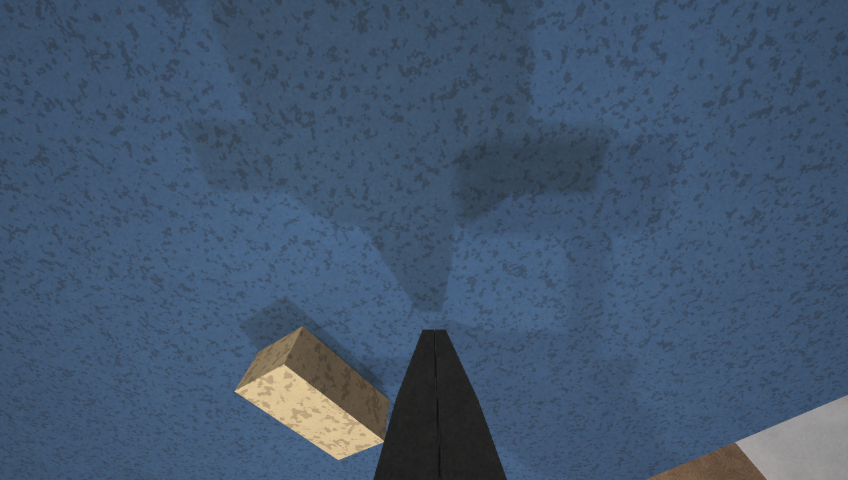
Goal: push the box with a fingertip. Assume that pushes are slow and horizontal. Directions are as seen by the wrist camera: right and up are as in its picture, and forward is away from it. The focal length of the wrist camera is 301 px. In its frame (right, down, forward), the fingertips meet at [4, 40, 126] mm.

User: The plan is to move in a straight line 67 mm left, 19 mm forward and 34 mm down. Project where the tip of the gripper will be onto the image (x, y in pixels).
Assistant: [294, 393]

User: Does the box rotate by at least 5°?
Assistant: Yes.

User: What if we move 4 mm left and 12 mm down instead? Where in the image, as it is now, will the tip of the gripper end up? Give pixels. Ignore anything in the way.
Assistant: [425, 363]

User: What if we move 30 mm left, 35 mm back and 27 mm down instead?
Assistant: [338, 460]
